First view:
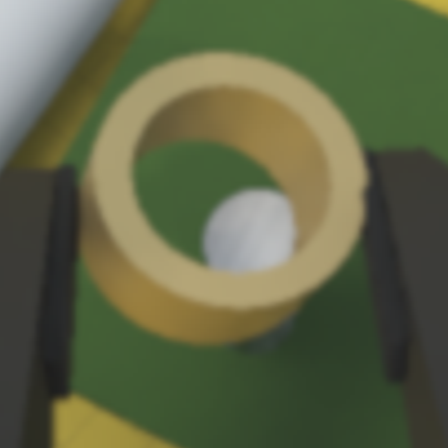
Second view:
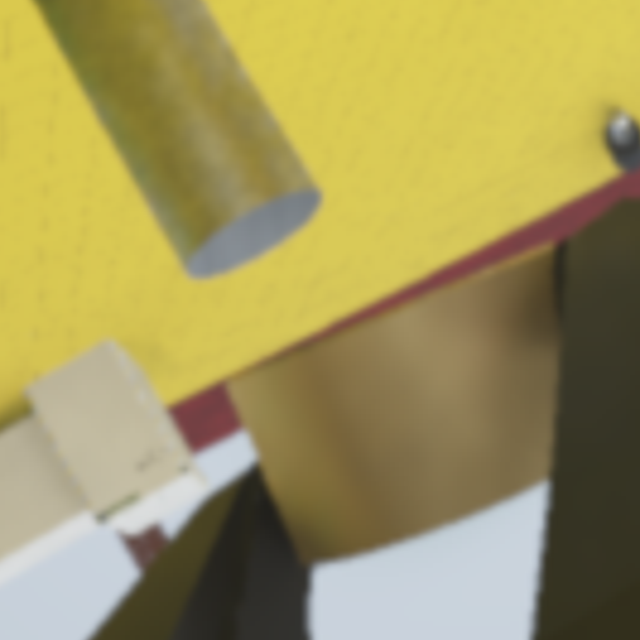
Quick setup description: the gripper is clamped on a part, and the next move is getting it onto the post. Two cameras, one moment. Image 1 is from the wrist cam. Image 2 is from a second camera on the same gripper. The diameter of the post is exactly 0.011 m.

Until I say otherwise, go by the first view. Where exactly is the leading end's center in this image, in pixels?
[203, 224]
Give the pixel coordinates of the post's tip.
[259, 242]
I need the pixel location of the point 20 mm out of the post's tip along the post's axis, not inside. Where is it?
[263, 200]
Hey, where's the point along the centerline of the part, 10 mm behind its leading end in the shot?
[225, 188]
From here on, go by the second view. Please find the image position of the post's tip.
[255, 235]
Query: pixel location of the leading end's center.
[390, 311]
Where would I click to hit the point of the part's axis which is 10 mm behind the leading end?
[449, 449]
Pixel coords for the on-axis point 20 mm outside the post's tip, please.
[407, 482]
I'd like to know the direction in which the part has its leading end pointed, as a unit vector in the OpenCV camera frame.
[-0.39, -0.91, 0.12]
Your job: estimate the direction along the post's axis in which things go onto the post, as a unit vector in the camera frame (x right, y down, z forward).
[-0.53, -0.80, 0.28]
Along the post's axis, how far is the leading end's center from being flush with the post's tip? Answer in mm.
9.9 mm
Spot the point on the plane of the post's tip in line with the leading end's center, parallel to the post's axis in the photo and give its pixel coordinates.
[314, 190]
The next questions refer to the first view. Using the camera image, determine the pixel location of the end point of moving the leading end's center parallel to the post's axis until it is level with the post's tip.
[205, 243]
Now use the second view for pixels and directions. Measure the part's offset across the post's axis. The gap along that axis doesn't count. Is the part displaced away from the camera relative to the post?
No
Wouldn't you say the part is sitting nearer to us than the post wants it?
Yes
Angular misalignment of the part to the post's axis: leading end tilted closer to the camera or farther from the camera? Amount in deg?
closer, 11°
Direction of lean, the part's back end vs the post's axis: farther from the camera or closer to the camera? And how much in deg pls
farther, 11°
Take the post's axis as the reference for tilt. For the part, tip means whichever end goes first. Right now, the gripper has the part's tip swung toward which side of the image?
Right
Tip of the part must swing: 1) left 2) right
1
